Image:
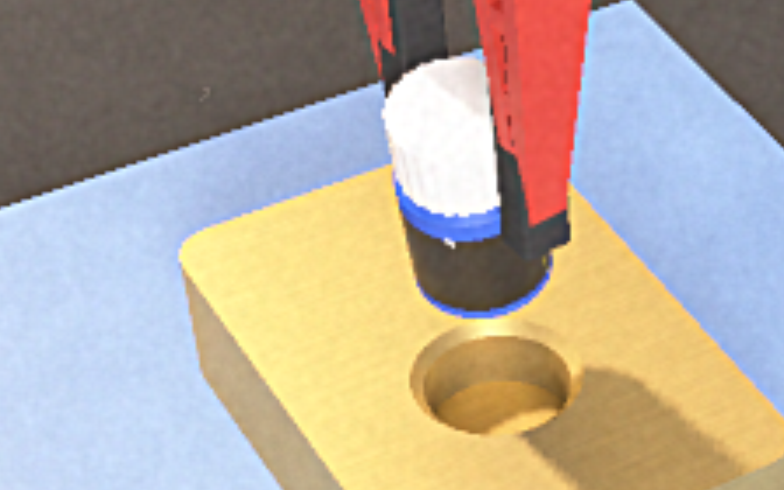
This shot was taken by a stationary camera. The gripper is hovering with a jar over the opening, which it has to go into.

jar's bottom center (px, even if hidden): (484, 272)
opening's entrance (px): (497, 375)
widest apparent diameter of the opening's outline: 149 px
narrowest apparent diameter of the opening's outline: 99 px
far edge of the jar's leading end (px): (480, 229)
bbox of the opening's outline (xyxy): [422, 326, 570, 426]
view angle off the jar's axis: 39 deg

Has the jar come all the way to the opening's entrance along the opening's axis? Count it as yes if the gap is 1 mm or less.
no
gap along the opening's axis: 16.2 mm
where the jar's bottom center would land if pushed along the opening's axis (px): (491, 348)

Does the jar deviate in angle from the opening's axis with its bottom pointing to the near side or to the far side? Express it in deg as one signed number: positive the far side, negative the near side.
11

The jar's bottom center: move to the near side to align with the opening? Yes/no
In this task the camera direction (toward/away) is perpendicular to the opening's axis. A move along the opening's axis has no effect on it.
yes

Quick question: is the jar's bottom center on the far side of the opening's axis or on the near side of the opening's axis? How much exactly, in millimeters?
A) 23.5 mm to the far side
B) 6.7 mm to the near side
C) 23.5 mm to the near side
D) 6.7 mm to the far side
D

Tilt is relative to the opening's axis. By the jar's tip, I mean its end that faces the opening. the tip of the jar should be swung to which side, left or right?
left

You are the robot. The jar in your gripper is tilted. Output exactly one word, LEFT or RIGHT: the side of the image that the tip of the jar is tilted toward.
RIGHT
